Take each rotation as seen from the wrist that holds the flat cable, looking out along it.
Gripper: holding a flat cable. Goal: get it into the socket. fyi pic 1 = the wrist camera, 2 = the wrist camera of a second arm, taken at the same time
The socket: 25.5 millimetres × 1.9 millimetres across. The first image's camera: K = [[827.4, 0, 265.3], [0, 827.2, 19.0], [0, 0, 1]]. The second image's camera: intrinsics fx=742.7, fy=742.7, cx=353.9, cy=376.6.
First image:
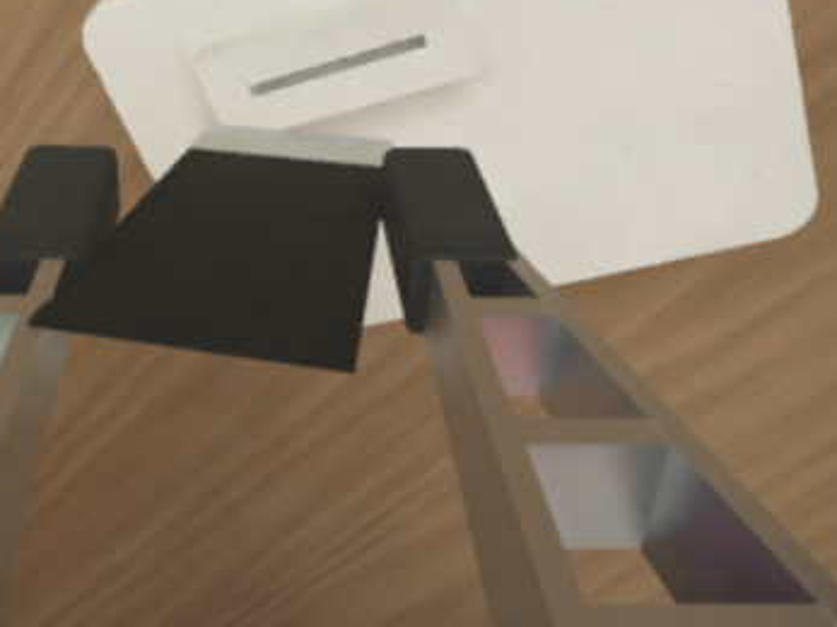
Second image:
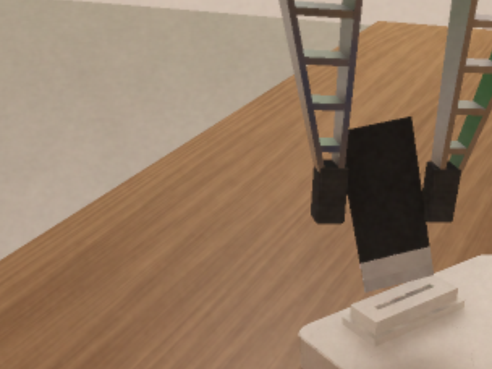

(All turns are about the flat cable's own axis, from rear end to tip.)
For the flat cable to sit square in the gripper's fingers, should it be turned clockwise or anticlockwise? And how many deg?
anticlockwise, 1.2°
